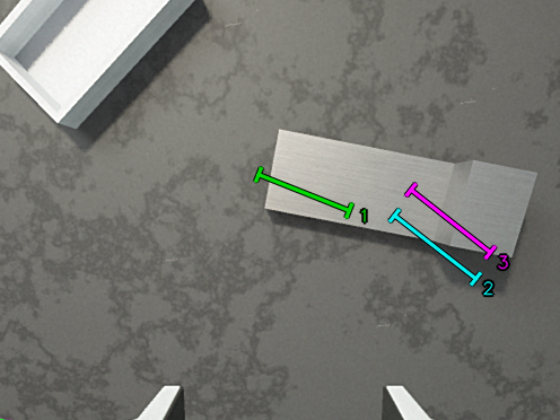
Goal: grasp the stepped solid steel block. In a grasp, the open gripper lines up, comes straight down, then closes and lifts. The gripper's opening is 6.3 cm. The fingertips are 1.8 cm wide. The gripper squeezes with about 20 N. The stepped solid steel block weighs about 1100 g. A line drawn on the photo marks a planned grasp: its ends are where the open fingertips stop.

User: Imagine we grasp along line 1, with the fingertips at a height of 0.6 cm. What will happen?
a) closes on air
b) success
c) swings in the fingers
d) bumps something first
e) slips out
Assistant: d
